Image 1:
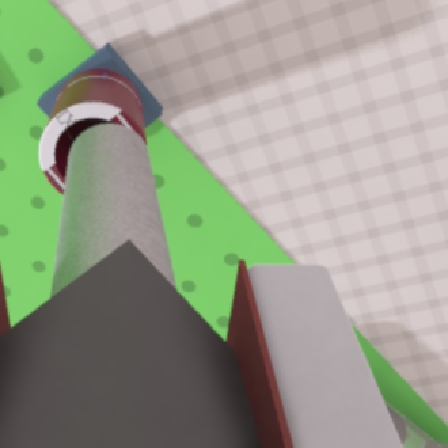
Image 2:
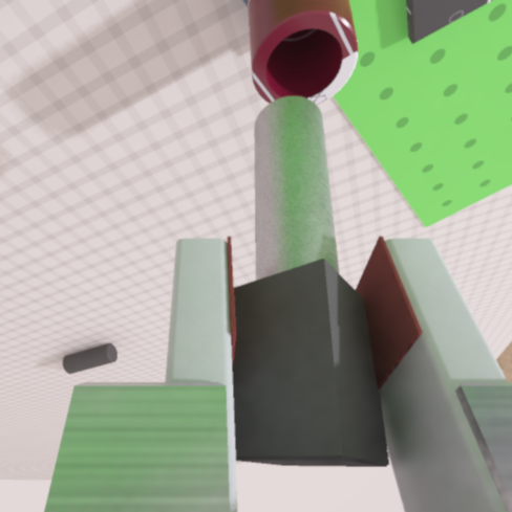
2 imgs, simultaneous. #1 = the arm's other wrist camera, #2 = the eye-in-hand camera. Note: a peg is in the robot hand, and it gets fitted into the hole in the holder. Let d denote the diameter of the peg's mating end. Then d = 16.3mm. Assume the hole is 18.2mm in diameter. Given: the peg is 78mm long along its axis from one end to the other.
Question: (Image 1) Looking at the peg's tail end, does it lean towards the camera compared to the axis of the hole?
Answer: No

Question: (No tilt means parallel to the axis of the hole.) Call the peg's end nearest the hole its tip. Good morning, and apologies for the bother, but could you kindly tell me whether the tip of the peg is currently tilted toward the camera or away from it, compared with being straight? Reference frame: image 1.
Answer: Toward
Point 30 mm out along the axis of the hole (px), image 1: (84, 227)
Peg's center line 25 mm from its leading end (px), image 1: (111, 230)
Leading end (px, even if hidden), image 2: (287, 121)
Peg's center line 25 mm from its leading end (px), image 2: (292, 204)
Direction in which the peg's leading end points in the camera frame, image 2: [0.04, -0.92, 0.40]

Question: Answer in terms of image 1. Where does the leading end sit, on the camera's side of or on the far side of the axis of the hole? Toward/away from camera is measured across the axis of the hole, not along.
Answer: Camera's side

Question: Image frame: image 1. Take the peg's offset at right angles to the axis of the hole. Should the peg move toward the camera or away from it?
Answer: away

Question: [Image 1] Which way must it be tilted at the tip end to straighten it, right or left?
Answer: right

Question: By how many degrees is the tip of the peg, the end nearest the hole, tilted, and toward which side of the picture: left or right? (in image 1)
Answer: 2.4° to the left
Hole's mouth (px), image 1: (93, 155)
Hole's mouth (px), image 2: (303, 67)
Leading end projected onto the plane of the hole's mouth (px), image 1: (110, 135)
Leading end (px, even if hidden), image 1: (108, 157)
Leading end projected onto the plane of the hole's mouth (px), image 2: (284, 85)
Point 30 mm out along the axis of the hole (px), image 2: (315, 166)
